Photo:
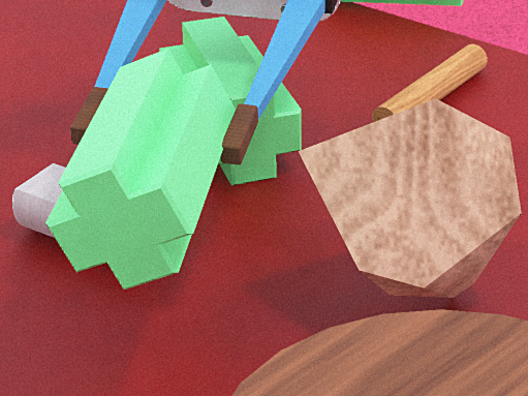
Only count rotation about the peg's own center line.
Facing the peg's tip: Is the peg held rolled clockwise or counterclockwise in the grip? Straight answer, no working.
counterclockwise
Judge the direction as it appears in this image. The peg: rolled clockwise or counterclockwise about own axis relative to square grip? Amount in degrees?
26° counterclockwise
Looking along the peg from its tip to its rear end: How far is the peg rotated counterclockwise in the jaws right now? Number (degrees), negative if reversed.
26
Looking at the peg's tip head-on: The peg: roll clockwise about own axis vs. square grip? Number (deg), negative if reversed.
-26
